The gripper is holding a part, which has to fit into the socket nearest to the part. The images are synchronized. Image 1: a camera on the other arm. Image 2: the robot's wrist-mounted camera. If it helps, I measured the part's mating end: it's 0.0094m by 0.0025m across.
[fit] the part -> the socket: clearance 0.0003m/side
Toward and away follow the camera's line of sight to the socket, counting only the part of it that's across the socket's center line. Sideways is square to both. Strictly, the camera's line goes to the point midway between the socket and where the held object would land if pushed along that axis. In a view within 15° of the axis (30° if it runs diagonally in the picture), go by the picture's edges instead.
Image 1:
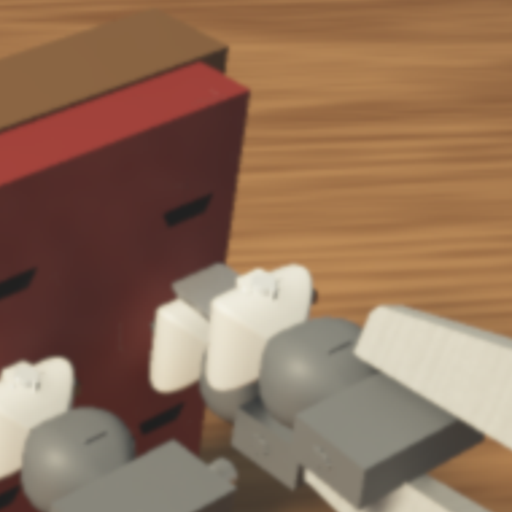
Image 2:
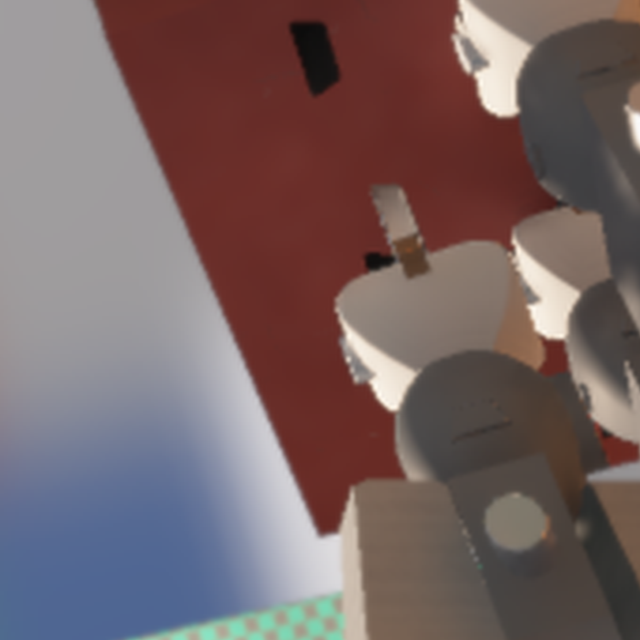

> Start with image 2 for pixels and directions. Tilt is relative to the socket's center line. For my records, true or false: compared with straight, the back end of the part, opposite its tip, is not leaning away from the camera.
False
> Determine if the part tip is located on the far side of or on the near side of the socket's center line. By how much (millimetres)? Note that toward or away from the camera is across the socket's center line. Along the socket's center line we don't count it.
Far side, 9.5 mm
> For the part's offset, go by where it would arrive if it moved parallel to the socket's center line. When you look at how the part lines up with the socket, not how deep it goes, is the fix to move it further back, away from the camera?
No
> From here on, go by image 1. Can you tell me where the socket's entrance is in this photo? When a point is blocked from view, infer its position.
(187, 211)
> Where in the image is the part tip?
(195, 280)
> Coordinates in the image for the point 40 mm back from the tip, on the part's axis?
(412, 444)
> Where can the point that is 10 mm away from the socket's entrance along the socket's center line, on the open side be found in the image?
(238, 242)
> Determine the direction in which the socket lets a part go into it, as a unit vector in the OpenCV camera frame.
[-0.60, -0.43, 0.67]
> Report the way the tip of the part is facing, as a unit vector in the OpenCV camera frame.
[-0.54, -0.45, 0.71]
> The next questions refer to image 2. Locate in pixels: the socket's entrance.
(316, 55)
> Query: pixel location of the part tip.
(393, 207)
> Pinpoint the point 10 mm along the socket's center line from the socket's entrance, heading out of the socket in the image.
(346, 133)
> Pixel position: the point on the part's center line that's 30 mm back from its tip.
(518, 522)
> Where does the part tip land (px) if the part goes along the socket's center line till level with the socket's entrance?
(358, 118)
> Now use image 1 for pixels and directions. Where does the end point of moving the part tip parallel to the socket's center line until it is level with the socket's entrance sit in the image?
(138, 242)
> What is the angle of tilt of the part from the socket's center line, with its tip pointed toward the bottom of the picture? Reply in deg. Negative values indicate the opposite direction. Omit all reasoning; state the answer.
-3
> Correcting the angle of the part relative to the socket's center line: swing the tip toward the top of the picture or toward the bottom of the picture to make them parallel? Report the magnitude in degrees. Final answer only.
Down, 3°
